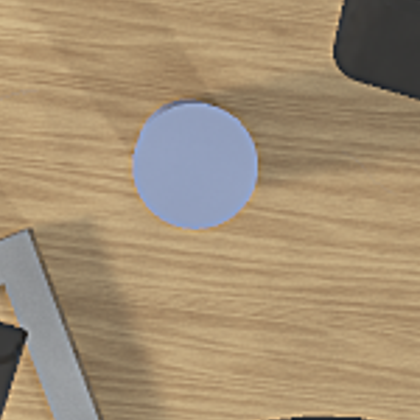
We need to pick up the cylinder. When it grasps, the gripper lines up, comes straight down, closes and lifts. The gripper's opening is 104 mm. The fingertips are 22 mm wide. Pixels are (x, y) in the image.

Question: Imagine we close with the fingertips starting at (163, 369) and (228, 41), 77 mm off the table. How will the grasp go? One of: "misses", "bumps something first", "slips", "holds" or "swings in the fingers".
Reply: holds
